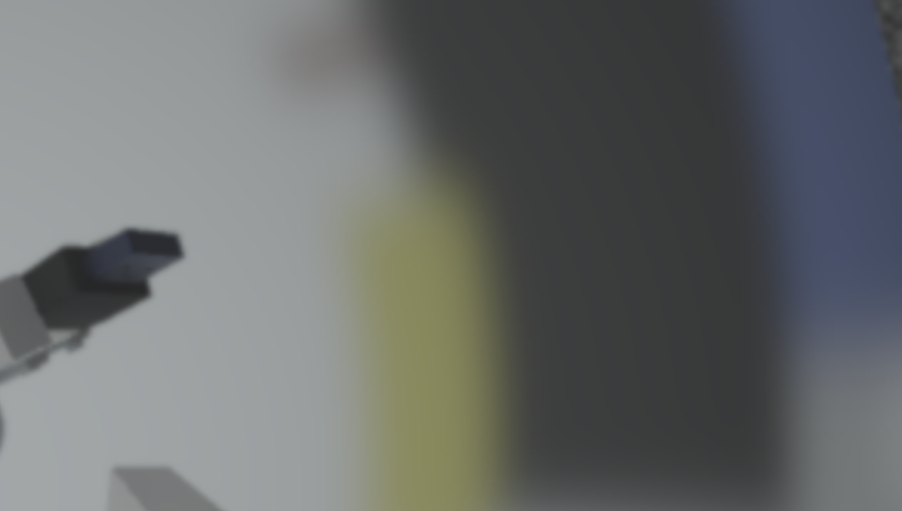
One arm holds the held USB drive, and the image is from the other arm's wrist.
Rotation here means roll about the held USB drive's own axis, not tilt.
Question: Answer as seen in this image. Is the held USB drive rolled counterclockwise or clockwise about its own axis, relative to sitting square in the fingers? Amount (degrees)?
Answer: 20° clockwise
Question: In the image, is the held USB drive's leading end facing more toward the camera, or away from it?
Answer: toward
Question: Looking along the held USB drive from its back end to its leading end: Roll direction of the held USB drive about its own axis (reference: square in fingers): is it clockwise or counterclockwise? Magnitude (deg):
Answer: 20° counterclockwise
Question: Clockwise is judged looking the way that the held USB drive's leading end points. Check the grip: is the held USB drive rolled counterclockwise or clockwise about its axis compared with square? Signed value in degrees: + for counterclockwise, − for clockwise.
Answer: 20
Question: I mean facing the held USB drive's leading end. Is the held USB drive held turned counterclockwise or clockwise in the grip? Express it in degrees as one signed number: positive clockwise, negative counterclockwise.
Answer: 20
